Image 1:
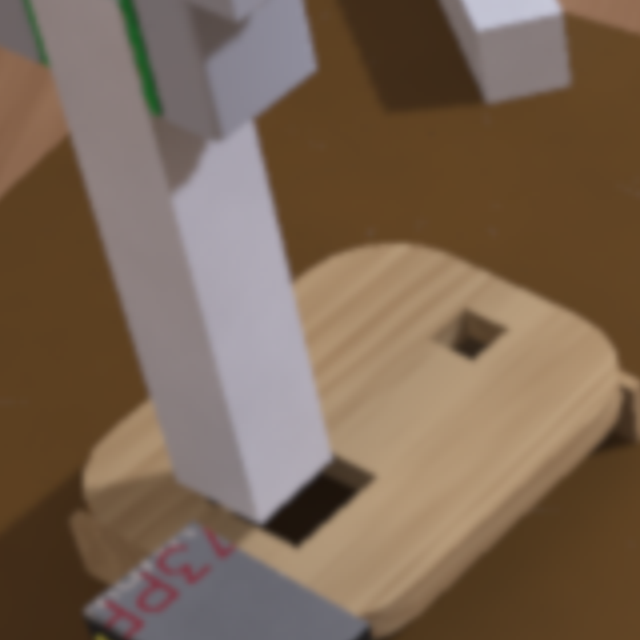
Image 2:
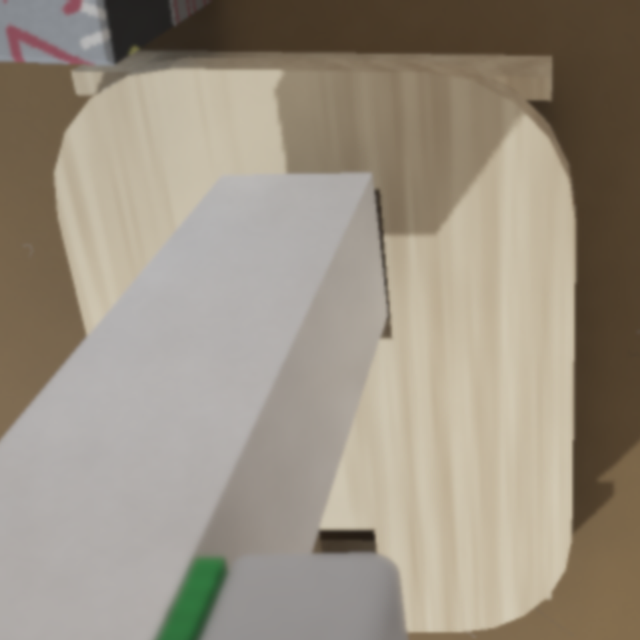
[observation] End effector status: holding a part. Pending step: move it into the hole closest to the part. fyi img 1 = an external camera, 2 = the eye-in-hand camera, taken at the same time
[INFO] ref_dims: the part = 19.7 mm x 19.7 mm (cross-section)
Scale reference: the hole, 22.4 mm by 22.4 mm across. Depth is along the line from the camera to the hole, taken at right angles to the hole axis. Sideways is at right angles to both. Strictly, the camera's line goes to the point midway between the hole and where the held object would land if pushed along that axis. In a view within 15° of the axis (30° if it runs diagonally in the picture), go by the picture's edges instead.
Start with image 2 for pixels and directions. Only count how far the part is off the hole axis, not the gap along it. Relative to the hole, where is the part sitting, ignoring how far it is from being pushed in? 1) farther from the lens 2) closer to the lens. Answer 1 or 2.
2
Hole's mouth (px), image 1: (292, 488)
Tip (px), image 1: (254, 469)
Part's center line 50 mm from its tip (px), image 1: (196, 255)
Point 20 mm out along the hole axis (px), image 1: (272, 409)
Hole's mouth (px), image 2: (309, 265)
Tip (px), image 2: (307, 247)
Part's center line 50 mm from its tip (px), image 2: (217, 418)
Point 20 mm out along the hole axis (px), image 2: (281, 320)
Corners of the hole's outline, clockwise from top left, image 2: (218, 186), (380, 188), (392, 338), (243, 337)
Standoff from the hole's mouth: 8.3 mm
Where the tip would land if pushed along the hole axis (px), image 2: (318, 227)
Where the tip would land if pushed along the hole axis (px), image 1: (263, 502)
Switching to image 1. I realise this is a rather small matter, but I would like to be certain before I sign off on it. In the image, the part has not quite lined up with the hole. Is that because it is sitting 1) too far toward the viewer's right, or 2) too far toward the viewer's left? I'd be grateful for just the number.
2
